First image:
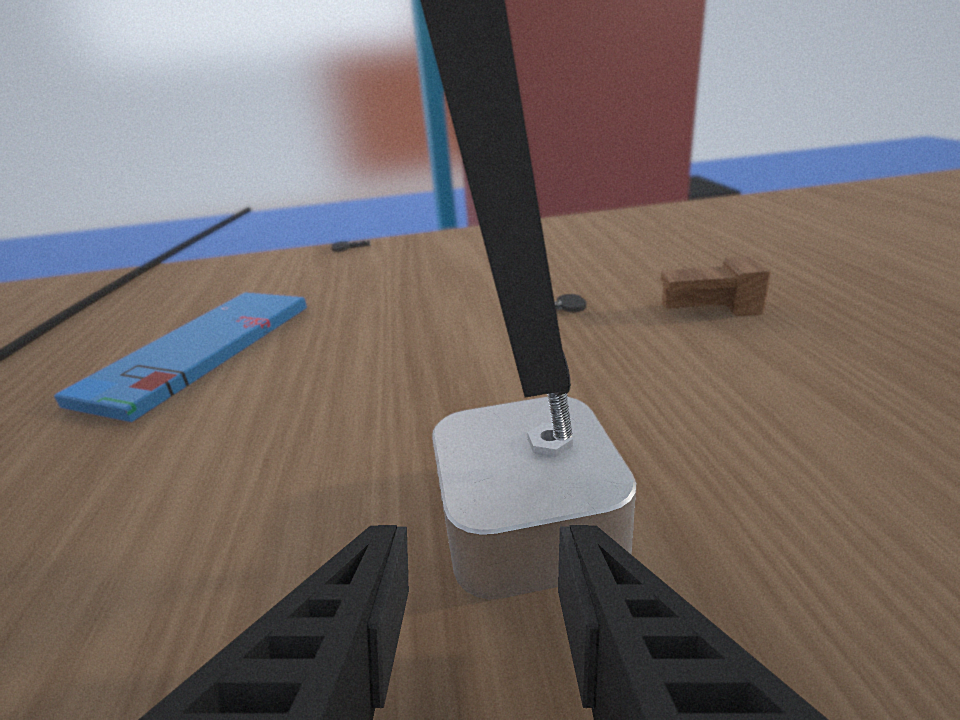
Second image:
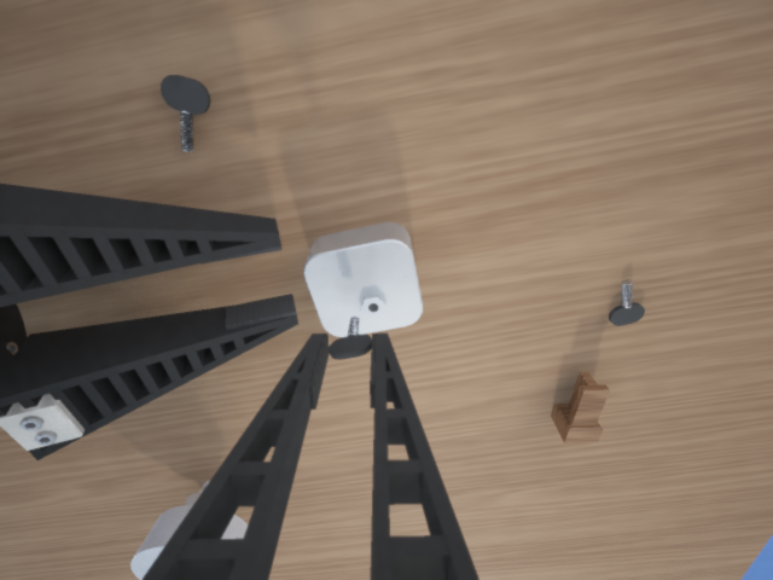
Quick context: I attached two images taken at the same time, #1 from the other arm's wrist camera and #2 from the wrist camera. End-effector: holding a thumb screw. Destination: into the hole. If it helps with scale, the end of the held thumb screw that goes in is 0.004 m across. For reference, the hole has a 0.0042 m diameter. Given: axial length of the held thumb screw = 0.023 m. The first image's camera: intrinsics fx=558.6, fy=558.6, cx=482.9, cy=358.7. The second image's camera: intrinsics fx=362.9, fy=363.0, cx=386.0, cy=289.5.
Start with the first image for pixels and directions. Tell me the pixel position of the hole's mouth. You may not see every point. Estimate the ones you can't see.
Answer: [549, 435]
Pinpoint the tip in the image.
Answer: [563, 435]
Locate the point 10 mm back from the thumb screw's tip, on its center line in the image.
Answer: [557, 395]
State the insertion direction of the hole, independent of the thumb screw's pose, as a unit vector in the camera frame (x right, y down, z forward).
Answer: [0.08, 0.88, 0.48]
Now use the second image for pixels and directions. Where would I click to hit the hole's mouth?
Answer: [373, 307]
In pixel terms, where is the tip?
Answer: [355, 320]
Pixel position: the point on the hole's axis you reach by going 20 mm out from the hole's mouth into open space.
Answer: [372, 339]
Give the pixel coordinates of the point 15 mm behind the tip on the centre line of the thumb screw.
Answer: [351, 342]
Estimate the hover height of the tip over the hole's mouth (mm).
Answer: 5.1
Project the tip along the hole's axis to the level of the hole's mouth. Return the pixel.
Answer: [355, 312]
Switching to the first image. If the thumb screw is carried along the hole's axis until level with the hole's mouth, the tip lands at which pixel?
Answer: [563, 454]
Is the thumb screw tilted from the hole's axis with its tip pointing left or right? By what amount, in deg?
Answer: 5.7° right
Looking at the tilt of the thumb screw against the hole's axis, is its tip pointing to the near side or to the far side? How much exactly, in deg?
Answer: 1.3° to the far side
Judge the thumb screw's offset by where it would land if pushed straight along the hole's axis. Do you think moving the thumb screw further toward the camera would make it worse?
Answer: Yes
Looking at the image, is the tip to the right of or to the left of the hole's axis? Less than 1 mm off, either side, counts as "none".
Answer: Right
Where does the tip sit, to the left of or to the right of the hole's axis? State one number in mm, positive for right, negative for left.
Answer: 2.8
